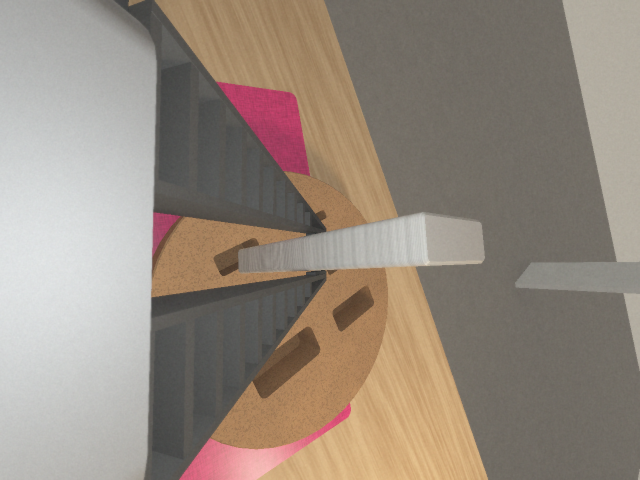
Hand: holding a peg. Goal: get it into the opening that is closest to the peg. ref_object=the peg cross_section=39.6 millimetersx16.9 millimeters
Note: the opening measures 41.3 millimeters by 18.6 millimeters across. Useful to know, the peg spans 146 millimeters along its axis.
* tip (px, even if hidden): (263, 260)
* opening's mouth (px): (239, 256)
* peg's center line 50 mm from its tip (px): (301, 256)
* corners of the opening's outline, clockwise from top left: (212, 257), (255, 236), (264, 255), (222, 277)
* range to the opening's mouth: 26.5 cm
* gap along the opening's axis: 45.3 mm
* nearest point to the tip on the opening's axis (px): (261, 254)
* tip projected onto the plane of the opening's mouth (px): (241, 261)
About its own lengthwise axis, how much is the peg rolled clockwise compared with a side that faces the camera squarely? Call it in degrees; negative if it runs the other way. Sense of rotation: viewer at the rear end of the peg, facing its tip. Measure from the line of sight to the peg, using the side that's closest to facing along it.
+5
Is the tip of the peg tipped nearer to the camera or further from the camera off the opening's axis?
nearer
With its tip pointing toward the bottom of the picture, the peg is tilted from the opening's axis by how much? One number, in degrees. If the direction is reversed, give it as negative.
+2
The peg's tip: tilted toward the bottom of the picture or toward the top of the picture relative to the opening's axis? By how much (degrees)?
down, 2°
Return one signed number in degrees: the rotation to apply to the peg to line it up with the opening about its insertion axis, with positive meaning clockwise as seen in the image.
-25
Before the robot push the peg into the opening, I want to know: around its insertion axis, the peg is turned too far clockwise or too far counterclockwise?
Too far clockwise
